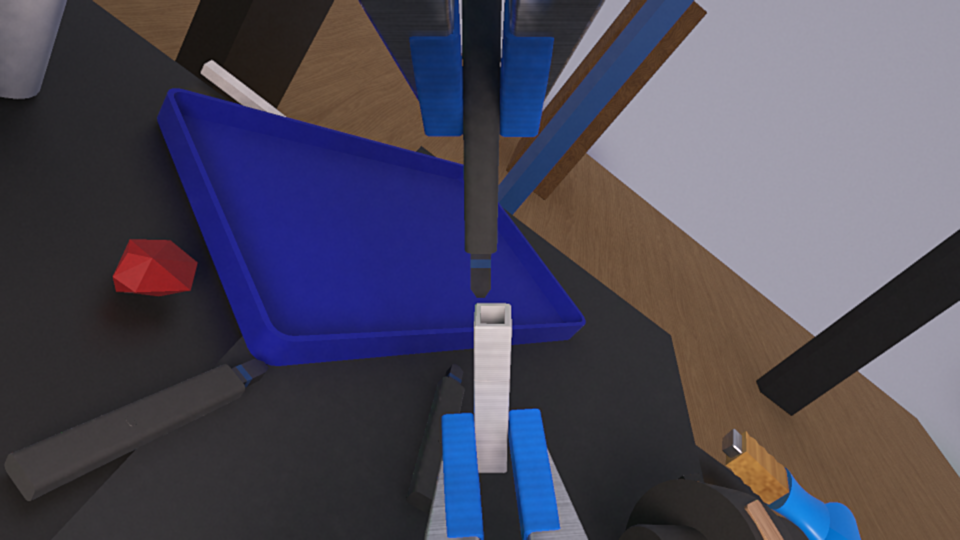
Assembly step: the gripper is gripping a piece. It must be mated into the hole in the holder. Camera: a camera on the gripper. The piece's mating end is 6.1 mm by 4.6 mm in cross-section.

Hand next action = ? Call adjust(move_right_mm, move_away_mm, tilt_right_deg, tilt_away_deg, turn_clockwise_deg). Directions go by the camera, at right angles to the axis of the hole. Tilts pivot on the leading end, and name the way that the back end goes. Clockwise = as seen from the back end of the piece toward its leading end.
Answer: adjust(2.8, -7.9, 0, 0, 1)
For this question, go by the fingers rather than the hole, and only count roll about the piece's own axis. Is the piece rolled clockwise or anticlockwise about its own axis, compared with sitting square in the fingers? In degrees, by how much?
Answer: 0.0°
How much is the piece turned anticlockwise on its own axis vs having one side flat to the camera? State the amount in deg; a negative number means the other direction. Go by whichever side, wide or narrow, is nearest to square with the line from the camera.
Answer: 0.0
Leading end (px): (480, 294)
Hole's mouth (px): (492, 314)
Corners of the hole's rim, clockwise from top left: (481, 305), (504, 306), (505, 324), (480, 323)
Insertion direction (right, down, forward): [0.00, 0.86, 0.51]
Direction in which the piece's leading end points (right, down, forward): [0.00, 0.86, 0.51]
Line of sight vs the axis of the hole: 55.2°
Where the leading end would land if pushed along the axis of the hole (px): (480, 295)
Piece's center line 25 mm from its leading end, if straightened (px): (481, 196)
